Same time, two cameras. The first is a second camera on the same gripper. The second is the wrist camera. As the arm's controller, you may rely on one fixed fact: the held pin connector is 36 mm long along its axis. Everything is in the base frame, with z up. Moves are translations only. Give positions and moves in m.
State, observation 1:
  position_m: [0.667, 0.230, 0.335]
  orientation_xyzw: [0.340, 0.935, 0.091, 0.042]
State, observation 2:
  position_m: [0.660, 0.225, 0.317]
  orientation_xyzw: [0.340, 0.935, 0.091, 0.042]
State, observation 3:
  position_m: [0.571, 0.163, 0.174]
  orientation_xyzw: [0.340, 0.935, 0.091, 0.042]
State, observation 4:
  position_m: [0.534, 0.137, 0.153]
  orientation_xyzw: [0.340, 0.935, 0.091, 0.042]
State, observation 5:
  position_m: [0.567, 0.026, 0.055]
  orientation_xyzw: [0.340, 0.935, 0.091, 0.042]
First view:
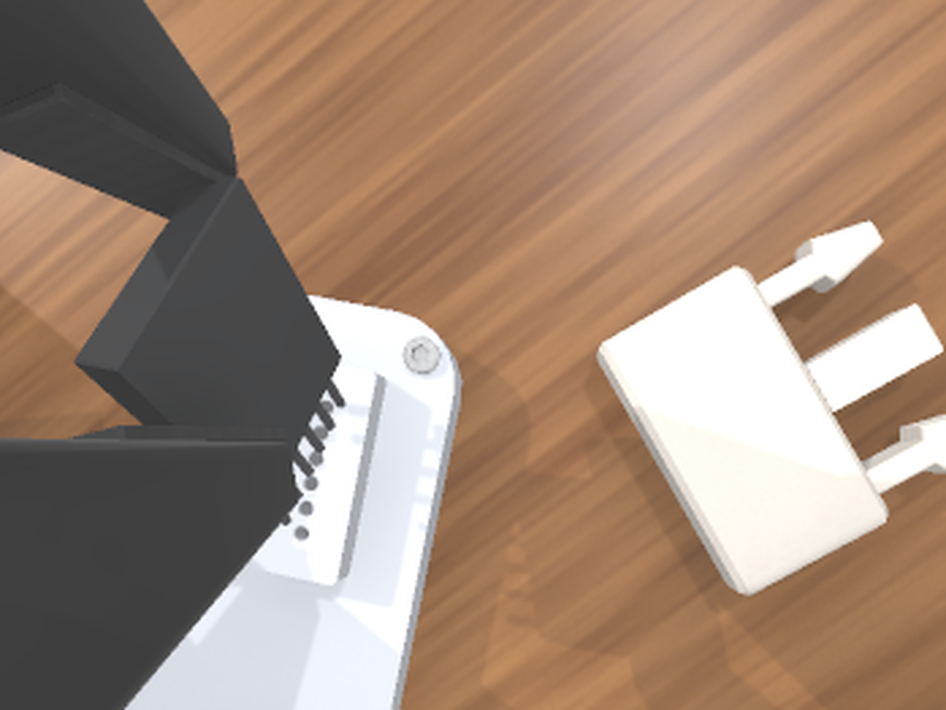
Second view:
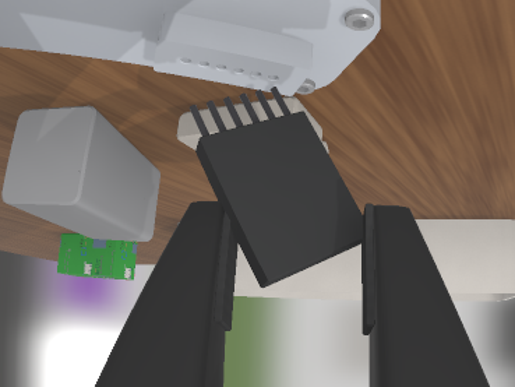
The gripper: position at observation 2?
[0.660, 0.225, 0.317]
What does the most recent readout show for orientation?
[0.340, 0.935, 0.091, 0.042]
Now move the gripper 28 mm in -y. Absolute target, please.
[0.567, -0.002, 0.055]
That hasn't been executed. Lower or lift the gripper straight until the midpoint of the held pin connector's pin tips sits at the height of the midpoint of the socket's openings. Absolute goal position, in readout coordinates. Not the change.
[0.567, 0.026, 0.050]
